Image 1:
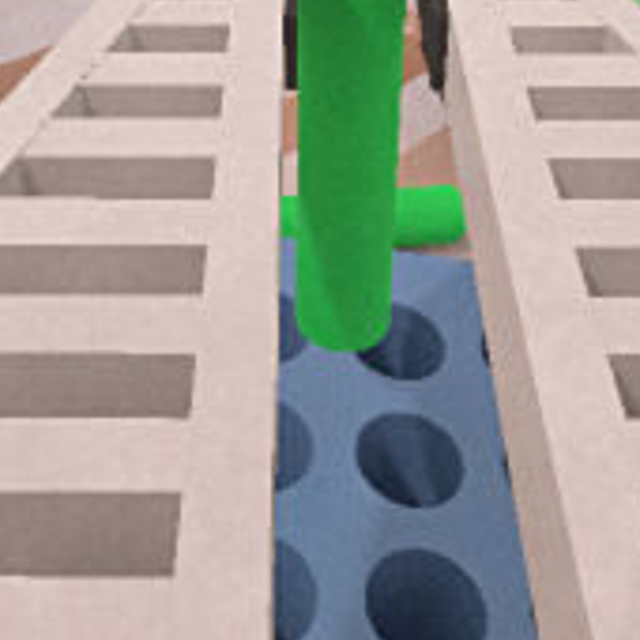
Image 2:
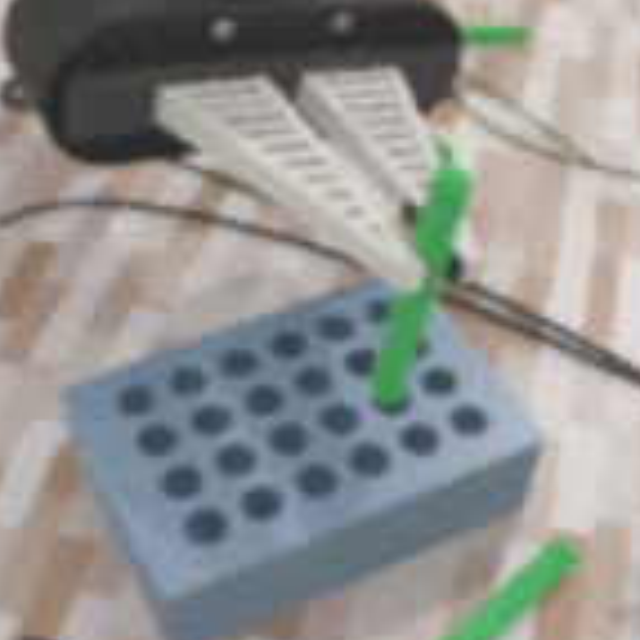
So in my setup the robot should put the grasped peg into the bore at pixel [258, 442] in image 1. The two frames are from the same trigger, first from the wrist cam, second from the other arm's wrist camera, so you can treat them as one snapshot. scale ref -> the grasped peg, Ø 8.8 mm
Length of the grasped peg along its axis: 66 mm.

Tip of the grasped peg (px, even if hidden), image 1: (342, 326)
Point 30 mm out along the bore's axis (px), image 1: (316, 196)
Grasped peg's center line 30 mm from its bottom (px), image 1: (350, 61)
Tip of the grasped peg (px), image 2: (383, 395)
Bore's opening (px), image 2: (391, 400)
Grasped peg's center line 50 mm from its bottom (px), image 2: (436, 231)
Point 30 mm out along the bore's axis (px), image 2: (401, 315)
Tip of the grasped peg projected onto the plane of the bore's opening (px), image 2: (380, 423)
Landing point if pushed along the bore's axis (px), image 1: (322, 401)
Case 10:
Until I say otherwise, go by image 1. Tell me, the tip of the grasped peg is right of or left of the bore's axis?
Right
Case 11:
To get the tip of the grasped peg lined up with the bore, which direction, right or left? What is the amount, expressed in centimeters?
Left, 0.50 cm
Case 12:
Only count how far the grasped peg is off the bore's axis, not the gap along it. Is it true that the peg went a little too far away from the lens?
Yes
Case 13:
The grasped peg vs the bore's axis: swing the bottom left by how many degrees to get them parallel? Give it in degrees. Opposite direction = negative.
10
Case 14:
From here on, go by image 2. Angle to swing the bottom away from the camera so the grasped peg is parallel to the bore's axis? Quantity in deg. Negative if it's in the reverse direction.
5
